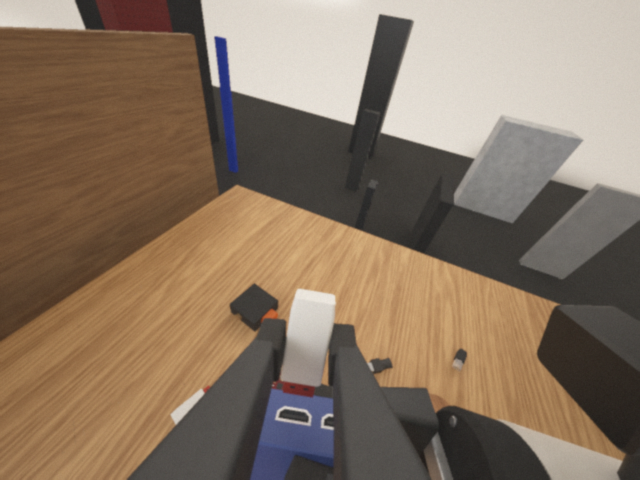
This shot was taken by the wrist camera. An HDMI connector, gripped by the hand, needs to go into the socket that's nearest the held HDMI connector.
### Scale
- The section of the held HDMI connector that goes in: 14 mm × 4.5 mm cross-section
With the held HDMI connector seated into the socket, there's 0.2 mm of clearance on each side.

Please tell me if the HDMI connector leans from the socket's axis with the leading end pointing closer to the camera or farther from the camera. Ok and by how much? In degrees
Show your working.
If it were straight, the HDMI connector would be seen about 38° from end-on
It's seen about 44° from end-on
Its tail end leans 44 - 38 = 6° farther from the camera, so its leading end points closer to the camera
Answer: closer, 6 degrees

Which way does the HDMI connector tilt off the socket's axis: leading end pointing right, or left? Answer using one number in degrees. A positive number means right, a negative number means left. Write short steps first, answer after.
Leading end at (298, 391)
30 mm back along its center line: (308, 336)
If it were straight, that would be at (303, 340)
The difference has a component of 4.5 px right
At about 2.32 px/mm, that's 4.5 / 2.32 = 1.9 mm
Its tail end leans asin(1.9 / 30) = 4° that way, so its leading end points left
Answer: -4

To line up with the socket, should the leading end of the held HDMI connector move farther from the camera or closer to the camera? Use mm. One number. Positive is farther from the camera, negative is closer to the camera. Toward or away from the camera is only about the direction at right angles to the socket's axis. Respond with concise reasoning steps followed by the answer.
Leading end at (298, 391), socket at (294, 415)
Gap along the axis ≈ 11.9 mm
Pushed straight in, it lands at (296, 409)
Its miss has a component of 6.1 px farther from the camera
Scale that way ≈ 2.11 px/mm
Offset = 6.1 / 2.11 = 2.9 mm
Answer: -2.9

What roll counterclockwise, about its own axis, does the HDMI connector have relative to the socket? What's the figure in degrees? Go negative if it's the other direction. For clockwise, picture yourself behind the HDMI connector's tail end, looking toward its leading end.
3
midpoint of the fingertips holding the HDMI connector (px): (308, 336)
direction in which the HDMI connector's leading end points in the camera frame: [-0.17, 0.96, 0.24]
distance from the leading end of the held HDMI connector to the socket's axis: 3.0 mm
